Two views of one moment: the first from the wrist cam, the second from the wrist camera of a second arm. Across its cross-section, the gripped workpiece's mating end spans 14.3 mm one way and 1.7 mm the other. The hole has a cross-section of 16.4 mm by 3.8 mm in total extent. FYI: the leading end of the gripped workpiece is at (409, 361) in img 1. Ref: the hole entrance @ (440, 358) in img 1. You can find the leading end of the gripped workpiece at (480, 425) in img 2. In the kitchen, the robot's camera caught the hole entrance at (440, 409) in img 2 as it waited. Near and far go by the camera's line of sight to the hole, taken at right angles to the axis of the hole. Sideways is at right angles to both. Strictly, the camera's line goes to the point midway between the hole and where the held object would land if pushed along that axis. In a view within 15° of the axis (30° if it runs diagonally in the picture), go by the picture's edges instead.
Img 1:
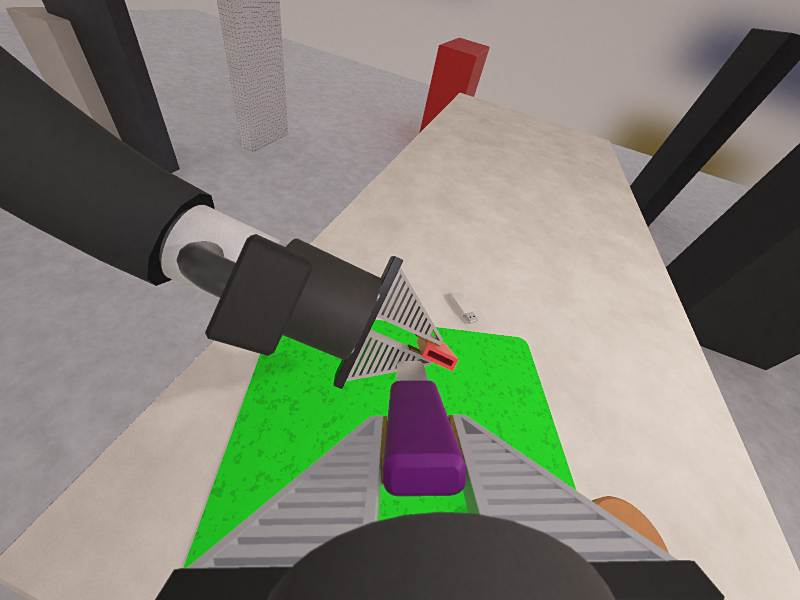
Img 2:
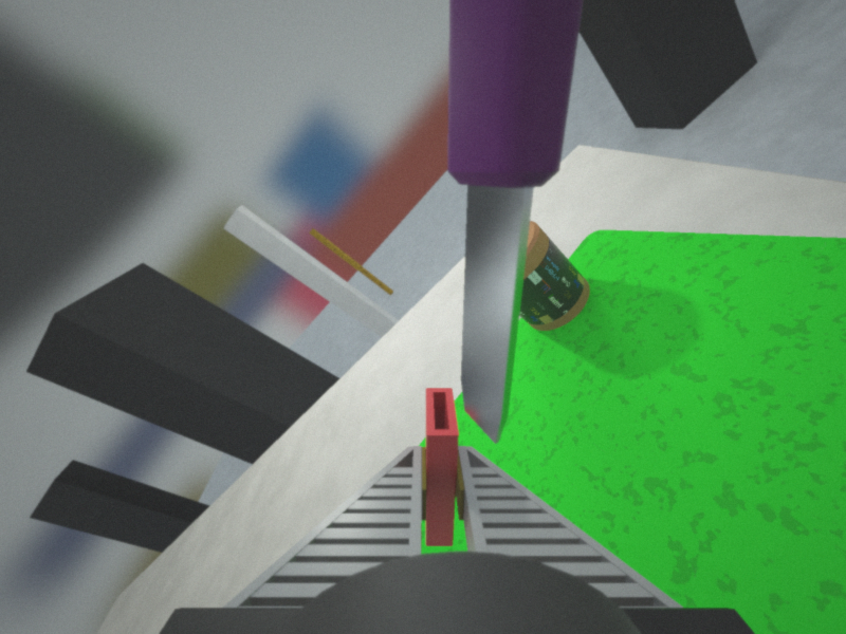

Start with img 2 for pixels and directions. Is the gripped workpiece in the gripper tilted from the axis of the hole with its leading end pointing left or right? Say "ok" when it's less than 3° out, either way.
ok
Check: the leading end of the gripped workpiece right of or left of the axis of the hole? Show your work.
Leading end at (480, 425), hole at (440, 409)
Gap along the axis ≈ 8.8 mm
Pushed straight in, it lands at (478, 456)
Its miss has a component of 39.3 px right
Scale that way ≈ 3.97 px/mm
Offset = 39.3 / 3.97 = 9.9 mm
Final answer: right
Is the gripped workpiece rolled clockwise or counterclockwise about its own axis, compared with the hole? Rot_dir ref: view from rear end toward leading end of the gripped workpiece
counterclockwise
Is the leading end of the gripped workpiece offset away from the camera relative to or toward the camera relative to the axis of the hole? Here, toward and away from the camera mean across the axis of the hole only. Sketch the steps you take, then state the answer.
Img 2: leading end at (480, 425), hole at (440, 409)
Img 1: leading end at (409, 361), hole at (440, 358)
Let g be the gap along the axis, d the offset away from img 2's camera, and s the offset to the right in img 2
s ≈ 9.9 mm
In img 2 it looks -3.2 mm out along the axis: 0.79 g + 0.61 d - 0.04 s = -3.2
In img 1 it looks -6.9 mm out along the axis: 0.3 g + 0.86 d + 0.42 s = -6.9
Solving: g = 8.7 mm, d = -15.9 mm
Final answer: toward
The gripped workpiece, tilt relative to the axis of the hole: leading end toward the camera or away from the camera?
away
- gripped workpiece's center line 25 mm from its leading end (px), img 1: (411, 374)
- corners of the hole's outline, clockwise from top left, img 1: (429, 349), (453, 361), (451, 366), (426, 355)
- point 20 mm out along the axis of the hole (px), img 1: (446, 368)
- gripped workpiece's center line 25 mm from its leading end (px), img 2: (487, 323)
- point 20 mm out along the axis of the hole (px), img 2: (442, 344)
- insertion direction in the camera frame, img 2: [0.00, 0.93, 0.38]
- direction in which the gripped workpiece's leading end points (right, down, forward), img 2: [0.02, 0.91, 0.42]
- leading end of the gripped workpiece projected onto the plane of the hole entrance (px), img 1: (408, 357)
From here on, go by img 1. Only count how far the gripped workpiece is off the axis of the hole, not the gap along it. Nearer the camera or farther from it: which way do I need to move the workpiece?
Farther from it.
